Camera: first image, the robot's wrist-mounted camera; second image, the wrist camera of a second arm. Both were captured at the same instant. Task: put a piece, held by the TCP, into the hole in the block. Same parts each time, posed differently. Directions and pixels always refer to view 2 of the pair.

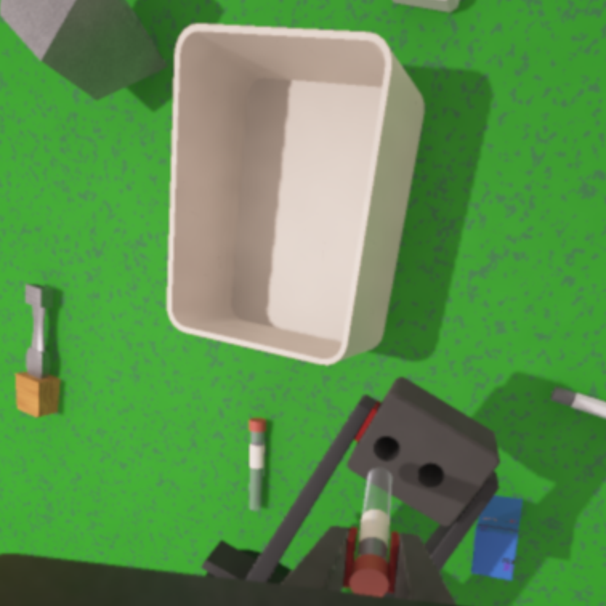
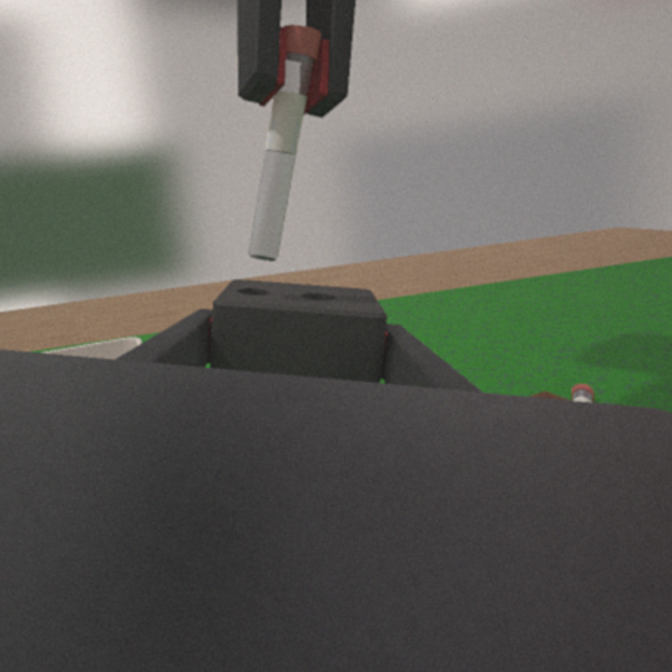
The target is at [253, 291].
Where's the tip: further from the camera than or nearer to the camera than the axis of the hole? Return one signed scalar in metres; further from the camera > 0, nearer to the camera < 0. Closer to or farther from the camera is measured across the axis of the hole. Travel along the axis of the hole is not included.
-0.0071
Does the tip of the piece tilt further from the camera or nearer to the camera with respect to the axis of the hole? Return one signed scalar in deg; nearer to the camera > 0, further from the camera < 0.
-2
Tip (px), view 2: [262, 257]

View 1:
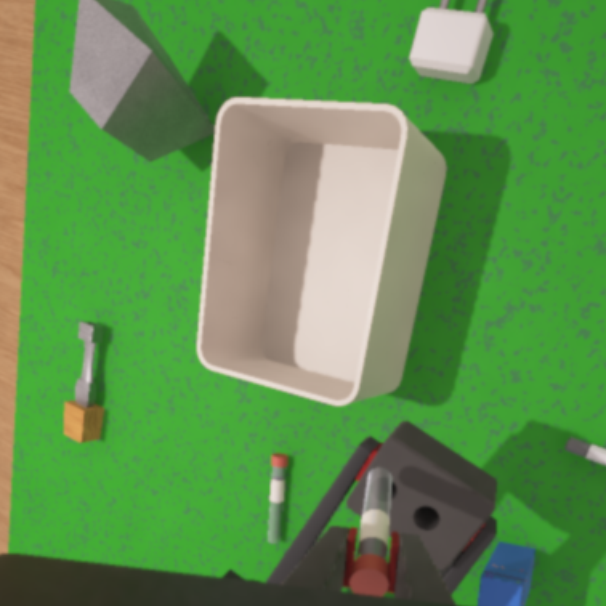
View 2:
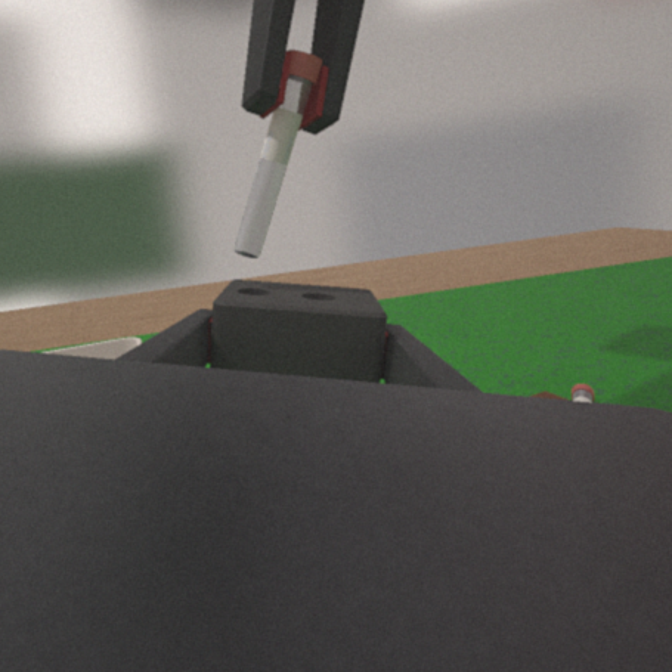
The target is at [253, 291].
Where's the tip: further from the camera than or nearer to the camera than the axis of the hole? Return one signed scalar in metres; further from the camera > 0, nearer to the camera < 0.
0.0091
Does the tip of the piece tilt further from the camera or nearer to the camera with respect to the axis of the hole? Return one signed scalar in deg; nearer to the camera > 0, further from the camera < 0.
-4
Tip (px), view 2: [246, 254]

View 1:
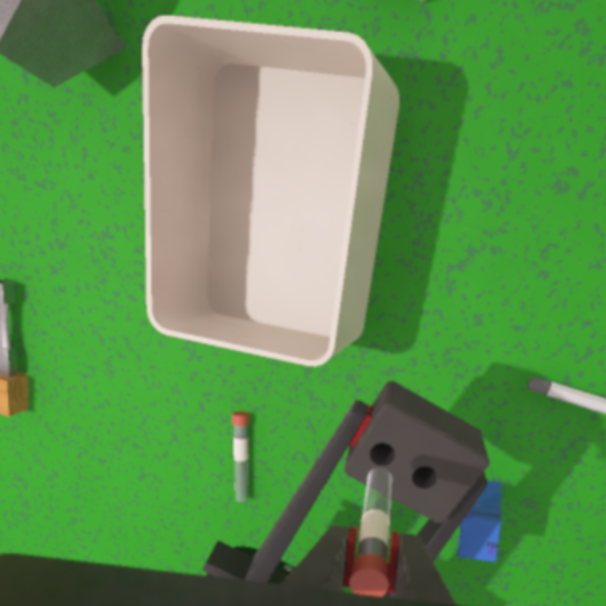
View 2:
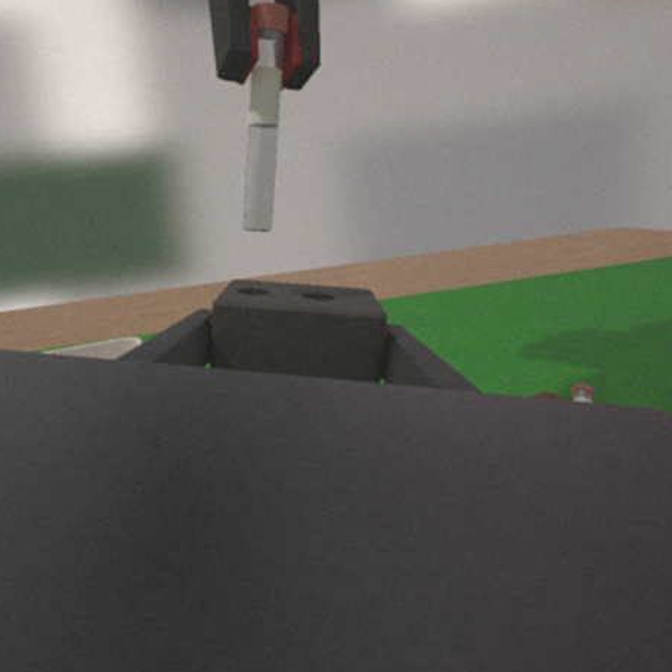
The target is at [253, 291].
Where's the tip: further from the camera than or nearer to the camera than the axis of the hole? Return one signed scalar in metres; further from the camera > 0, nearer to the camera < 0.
0.0000
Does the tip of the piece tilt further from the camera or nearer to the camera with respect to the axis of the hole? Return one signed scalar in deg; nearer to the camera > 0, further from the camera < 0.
0
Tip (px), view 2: [257, 230]

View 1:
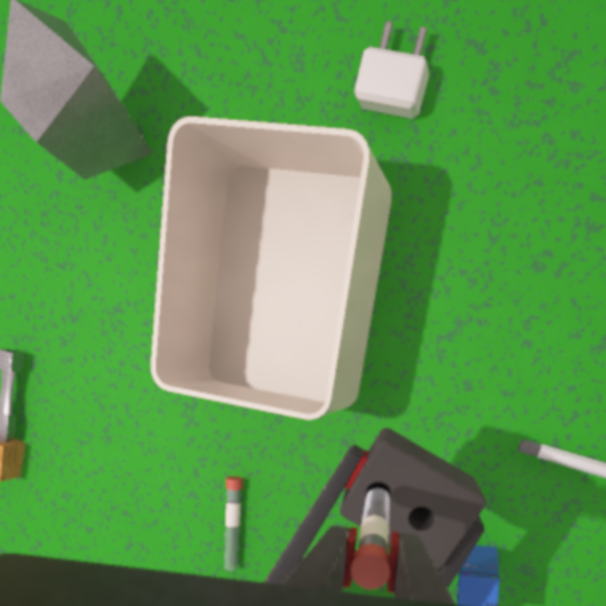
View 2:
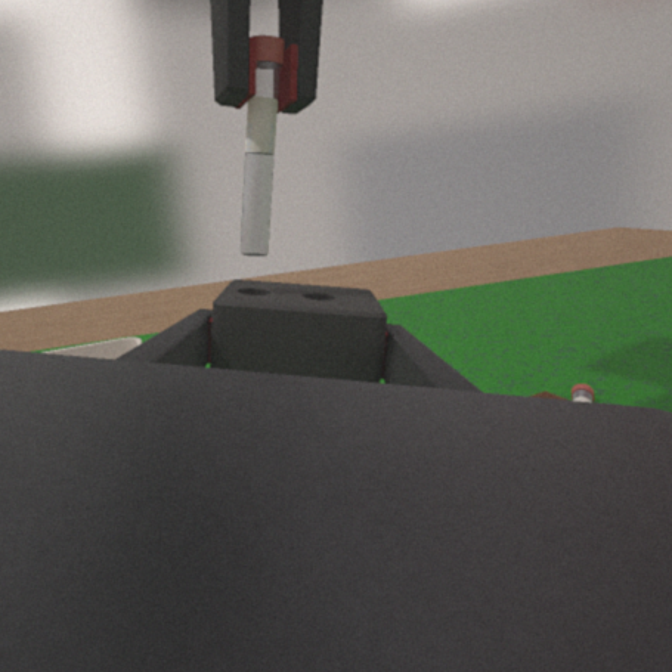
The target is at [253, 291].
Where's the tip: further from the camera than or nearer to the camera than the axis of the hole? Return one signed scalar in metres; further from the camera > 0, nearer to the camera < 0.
0.0018
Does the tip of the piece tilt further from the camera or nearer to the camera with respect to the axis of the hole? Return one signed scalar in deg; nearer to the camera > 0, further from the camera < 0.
0
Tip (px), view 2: [254, 254]
